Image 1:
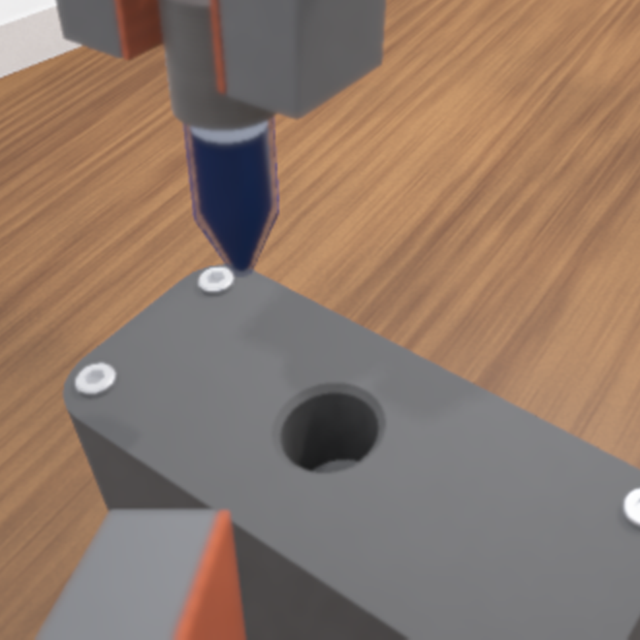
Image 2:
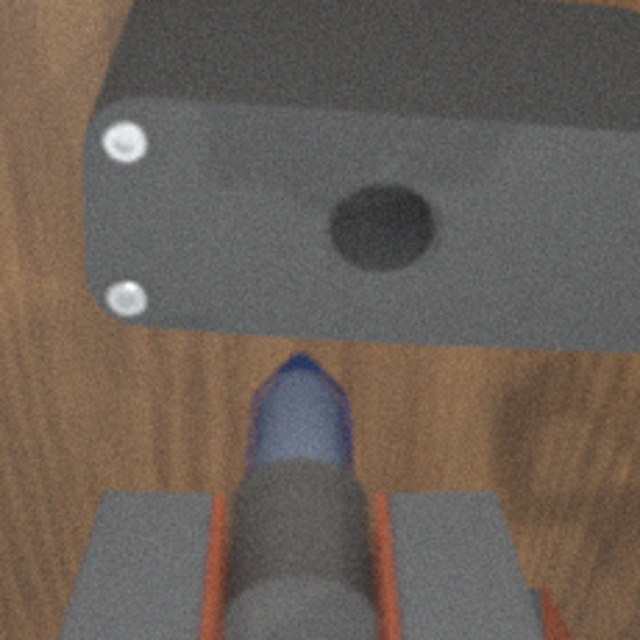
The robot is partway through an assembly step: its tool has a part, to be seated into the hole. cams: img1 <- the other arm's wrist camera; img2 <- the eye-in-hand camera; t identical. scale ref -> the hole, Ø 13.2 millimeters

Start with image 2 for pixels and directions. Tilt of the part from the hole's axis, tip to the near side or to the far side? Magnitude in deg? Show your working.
If it were straight, the part would be seen about 41° from end-on
It's seen about 34° from end-on
Its tail end leans 41 - 34 = 7° to the near side, so its tip points to the far side
Final answer: Far side, 7°
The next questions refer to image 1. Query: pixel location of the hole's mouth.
[329, 426]
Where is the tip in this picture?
[242, 271]
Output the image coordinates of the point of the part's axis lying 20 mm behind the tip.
[229, 130]
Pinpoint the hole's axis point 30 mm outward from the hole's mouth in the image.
[304, 264]
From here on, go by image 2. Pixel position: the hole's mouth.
[383, 233]
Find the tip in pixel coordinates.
[300, 361]
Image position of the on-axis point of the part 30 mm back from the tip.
[300, 560]
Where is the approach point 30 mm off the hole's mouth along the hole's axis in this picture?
[401, 399]
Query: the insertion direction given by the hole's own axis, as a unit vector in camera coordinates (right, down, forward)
[0.00, -0.50, 0.87]
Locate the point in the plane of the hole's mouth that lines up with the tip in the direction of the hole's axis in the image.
[300, 233]
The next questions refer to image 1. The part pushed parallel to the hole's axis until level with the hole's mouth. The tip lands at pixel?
[268, 396]
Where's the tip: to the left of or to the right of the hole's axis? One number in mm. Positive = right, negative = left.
-7.2
